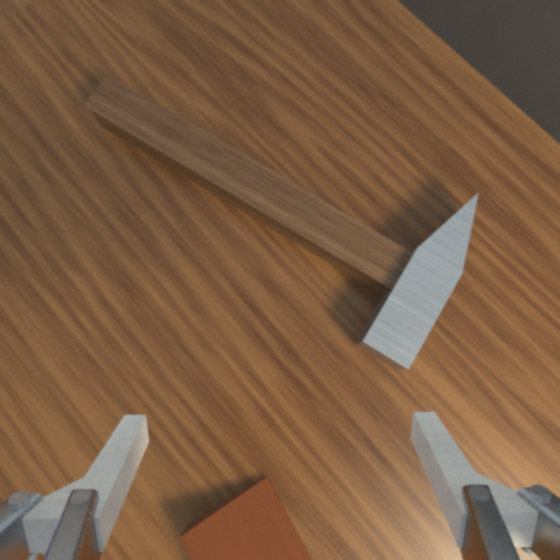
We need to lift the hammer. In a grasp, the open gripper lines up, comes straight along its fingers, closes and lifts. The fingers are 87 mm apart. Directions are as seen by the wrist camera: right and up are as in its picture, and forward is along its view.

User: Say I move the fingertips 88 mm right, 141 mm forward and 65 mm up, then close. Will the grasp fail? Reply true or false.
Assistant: true

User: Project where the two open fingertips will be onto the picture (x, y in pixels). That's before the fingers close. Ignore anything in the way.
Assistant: (350, 255) and (486, 254)
